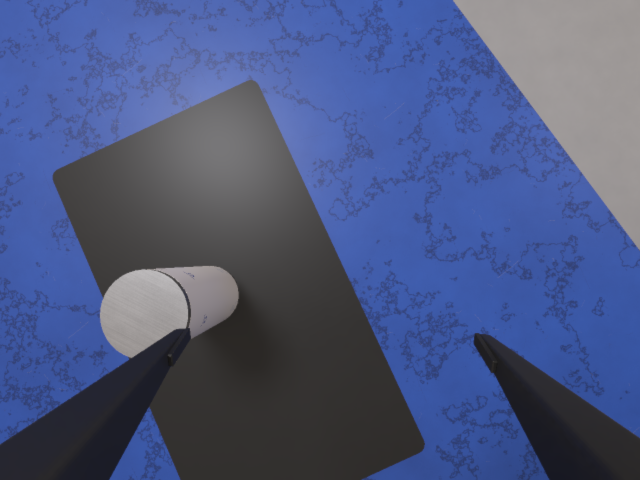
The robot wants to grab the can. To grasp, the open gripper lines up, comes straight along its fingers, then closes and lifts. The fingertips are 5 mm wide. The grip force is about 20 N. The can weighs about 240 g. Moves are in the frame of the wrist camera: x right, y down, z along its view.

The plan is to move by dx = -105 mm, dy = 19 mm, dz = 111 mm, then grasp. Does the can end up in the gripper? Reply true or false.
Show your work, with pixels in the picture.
Open fingertips: (84, 322) and (246, 325)
Their height above the table: 111 mm
Way in: clear.
The fingers overlap it by 25 mm from their tips.
Width at the pads: 50 mm
Once gripped, the pads press on it about 20° from head-on.
Weight: about 240 g
Center of mass: (184, 302)
The pads can hold that.
Answer: true
